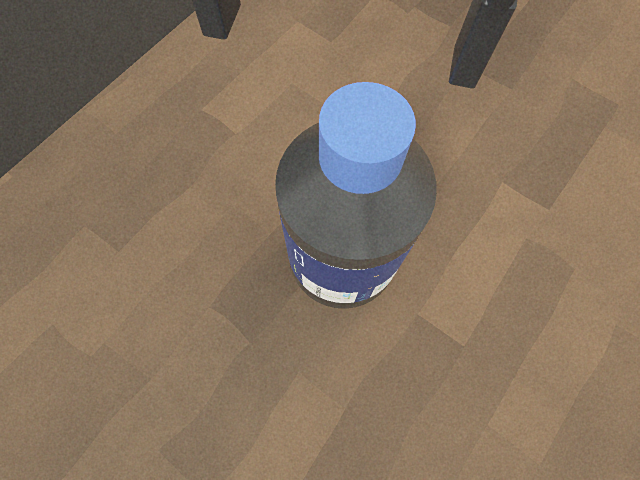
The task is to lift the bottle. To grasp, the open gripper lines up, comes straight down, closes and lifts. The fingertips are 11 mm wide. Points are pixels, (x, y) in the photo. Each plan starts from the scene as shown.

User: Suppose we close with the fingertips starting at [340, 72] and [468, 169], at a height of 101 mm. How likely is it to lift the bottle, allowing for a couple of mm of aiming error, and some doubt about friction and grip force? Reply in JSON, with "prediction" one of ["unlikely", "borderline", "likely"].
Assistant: {"prediction": "unlikely"}

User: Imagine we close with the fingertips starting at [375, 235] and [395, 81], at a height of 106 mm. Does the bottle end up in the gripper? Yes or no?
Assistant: Yes

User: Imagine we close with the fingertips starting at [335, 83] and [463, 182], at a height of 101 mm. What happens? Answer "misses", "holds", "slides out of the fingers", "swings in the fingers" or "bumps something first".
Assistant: slides out of the fingers
